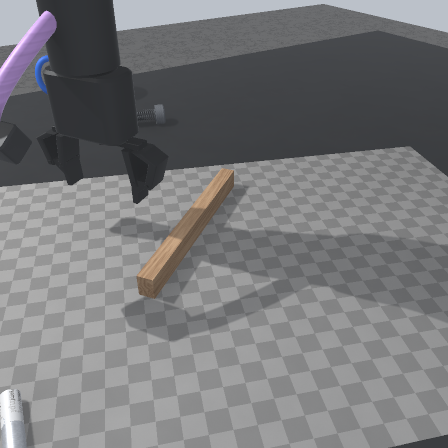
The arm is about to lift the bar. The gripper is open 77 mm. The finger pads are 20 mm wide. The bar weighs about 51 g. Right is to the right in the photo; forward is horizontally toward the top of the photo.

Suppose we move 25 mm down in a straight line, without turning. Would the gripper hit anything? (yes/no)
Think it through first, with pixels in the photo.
Path of the gripper's tip: (107, 189) to (110, 209)
Height above the table: 57 mm to 32 mm
Nothing is in the way.
Answer: no
